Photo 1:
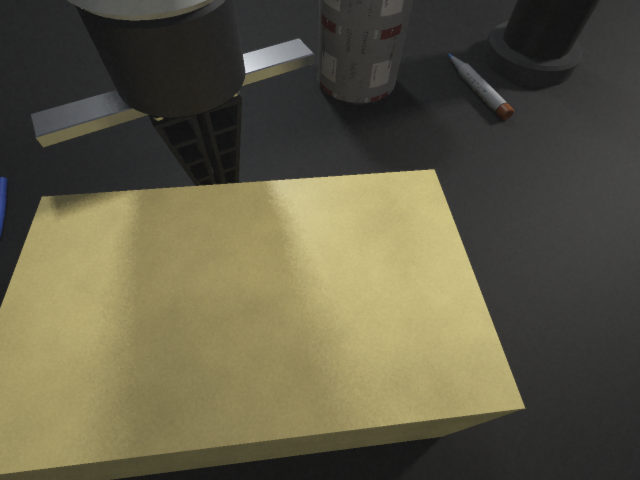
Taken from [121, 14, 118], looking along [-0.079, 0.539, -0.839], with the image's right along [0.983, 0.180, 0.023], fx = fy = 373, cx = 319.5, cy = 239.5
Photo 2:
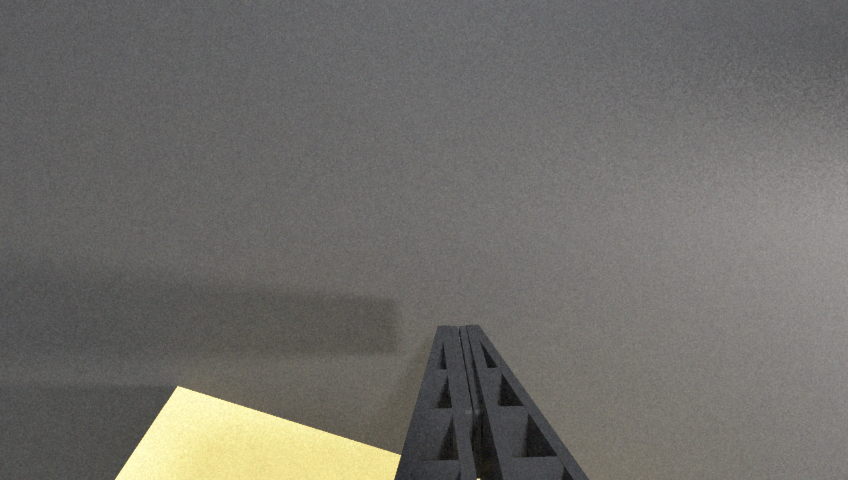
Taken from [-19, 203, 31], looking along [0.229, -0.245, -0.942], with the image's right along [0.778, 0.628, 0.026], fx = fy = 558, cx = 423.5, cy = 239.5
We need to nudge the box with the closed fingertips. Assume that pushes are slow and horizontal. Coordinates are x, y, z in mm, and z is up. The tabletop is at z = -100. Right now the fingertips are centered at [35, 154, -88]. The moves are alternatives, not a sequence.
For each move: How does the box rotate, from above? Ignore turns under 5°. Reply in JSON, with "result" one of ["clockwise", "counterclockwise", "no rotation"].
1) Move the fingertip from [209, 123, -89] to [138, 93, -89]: {"result": "no rotation"}
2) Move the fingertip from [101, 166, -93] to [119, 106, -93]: {"result": "clockwise"}
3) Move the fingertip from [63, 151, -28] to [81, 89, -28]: {"result": "no rotation"}
